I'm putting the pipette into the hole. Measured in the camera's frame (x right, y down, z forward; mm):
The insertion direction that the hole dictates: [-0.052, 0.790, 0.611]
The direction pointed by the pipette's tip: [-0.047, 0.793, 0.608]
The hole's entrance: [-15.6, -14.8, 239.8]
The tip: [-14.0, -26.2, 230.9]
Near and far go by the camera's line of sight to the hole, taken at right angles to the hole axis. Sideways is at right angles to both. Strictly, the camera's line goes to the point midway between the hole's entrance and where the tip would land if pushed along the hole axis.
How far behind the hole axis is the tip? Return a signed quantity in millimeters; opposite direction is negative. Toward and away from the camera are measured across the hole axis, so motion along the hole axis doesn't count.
0
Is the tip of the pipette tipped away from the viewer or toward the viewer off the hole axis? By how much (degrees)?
toward, 0.3°
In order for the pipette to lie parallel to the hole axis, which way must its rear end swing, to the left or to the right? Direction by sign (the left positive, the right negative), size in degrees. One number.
-0.3
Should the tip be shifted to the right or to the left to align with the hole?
left
